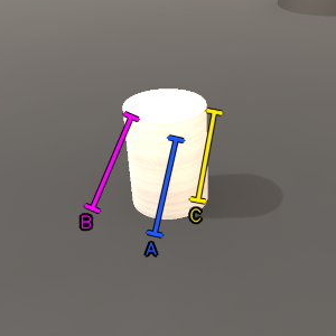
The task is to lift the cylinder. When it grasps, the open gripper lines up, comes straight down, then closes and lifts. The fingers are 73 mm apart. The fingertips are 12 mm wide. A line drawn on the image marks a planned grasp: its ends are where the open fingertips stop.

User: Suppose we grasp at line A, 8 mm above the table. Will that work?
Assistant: Yes.
